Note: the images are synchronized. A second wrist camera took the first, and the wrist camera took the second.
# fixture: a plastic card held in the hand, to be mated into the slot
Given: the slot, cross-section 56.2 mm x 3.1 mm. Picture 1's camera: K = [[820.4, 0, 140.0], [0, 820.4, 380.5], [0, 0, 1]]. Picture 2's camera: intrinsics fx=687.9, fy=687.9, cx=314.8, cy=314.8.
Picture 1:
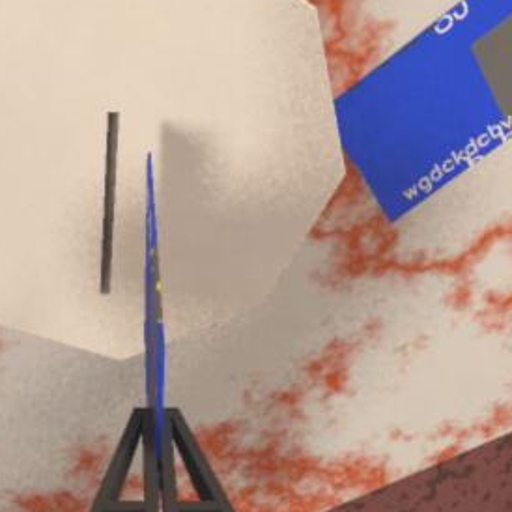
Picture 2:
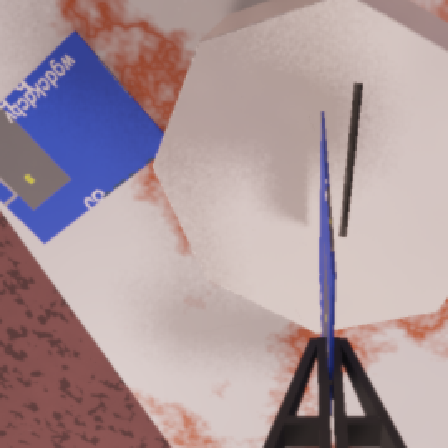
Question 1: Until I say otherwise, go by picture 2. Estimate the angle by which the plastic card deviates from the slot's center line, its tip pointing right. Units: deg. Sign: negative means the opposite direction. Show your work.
Tip at [321, 195]
50 mm back along its center line: [325, 285]
If it were straight, that would be at [293, 282]
The difference has a component of 32.0 px right
At about 3.93 px/mm, that's 32.0 / 3.93 = 8.1 mm
Its tail end leans asin(8.1 / 50) = 9° that way, so its tip points left
Answer: -9
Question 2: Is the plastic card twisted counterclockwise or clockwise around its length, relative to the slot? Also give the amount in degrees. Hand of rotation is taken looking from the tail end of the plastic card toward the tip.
Counterclockwise, 3°
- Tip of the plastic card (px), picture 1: [147, 250]
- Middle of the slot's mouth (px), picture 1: [108, 209]
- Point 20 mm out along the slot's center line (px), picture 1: [120, 242]
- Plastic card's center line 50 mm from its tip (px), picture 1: [152, 359]
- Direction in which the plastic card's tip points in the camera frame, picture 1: [-0.02, -0.60, 0.80]
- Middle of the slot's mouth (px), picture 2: [350, 165]
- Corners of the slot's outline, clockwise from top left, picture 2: [354, 82], [363, 83], [346, 237], [338, 236]
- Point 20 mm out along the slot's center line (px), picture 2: [343, 191]
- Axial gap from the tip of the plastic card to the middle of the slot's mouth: 24.9 mm
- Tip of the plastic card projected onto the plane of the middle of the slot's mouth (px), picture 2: [331, 163]
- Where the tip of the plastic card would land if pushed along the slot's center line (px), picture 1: [131, 209]
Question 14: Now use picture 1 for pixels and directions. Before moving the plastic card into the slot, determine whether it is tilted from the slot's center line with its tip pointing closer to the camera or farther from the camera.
Farther
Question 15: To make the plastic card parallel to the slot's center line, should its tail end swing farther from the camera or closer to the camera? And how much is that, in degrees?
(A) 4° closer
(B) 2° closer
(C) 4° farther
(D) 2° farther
C
